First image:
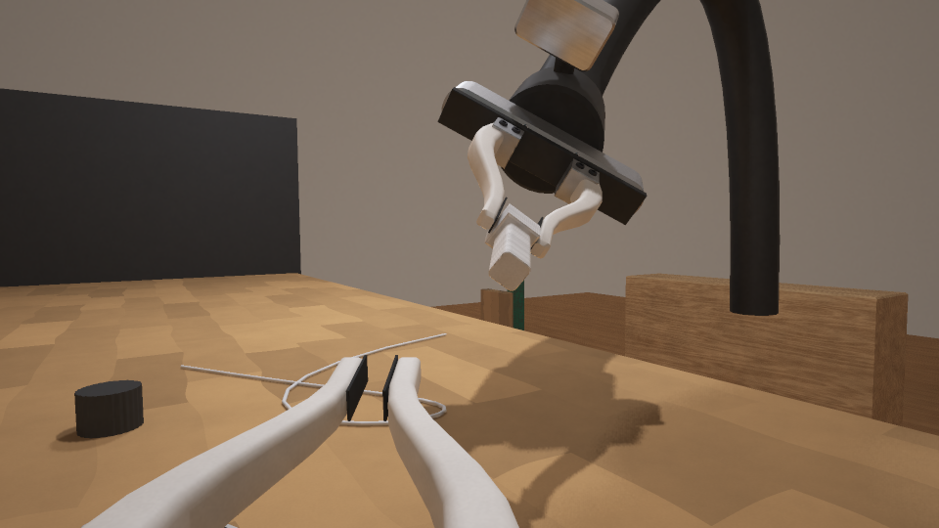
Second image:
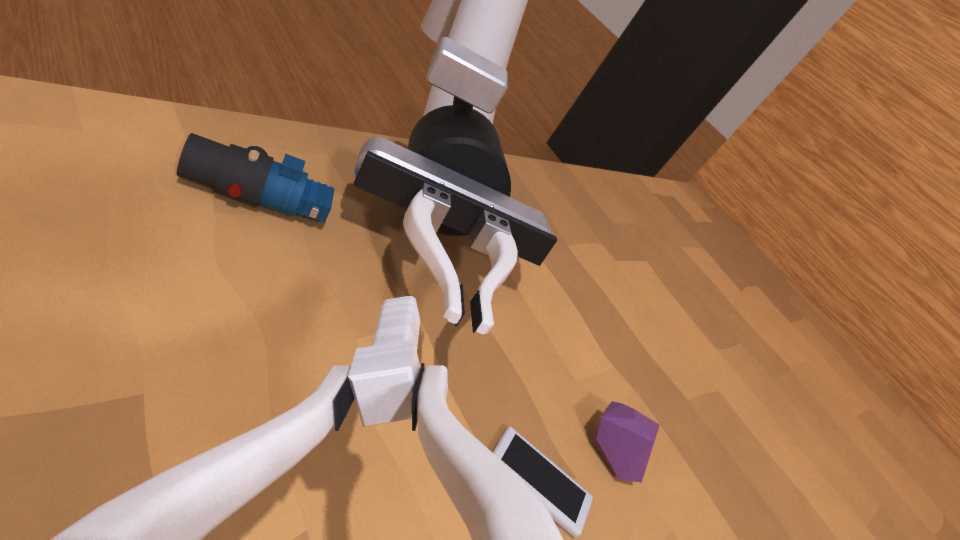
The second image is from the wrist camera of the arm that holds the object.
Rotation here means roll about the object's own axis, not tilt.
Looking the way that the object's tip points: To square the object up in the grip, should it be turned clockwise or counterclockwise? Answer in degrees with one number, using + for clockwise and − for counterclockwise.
+8.6

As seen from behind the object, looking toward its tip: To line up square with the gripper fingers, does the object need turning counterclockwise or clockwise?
clockwise

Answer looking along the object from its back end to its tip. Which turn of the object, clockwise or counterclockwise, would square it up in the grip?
clockwise

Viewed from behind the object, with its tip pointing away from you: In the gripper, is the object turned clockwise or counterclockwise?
counterclockwise

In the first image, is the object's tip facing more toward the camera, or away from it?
toward
